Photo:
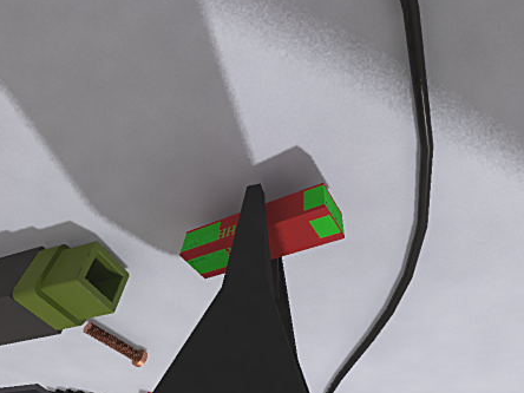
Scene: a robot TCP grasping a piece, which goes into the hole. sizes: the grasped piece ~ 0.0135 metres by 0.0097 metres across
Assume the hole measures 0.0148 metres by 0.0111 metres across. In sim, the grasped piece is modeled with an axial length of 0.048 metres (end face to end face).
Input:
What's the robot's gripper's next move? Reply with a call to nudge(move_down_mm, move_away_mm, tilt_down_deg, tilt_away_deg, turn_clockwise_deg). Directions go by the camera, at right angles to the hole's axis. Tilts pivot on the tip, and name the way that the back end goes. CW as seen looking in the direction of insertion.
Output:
nudge(0.0, -0.1, 4, 8, 1)

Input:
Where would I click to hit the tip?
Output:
(195, 255)

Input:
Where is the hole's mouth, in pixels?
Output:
(105, 276)

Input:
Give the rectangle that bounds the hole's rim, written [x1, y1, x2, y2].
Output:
[85, 251, 123, 302]

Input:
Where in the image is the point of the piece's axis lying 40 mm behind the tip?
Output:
(306, 219)

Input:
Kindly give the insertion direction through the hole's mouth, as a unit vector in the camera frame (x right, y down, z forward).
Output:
[-0.93, 0.26, 0.26]

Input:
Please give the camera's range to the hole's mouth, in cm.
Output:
14.4 cm

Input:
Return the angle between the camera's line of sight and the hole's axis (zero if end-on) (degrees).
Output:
49°

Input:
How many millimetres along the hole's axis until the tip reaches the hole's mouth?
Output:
36.3 mm

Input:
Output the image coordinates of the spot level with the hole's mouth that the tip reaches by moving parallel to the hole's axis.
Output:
(105, 276)

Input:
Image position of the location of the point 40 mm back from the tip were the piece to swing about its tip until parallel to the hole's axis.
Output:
(313, 227)
